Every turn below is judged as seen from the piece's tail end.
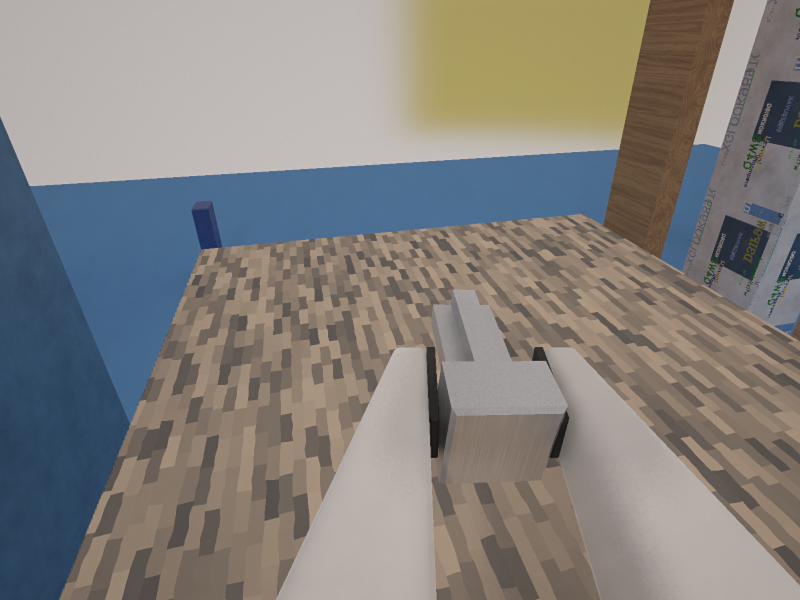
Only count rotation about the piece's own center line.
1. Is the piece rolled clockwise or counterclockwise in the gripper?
clockwise

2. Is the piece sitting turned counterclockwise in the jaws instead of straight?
no

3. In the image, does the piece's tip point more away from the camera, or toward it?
away
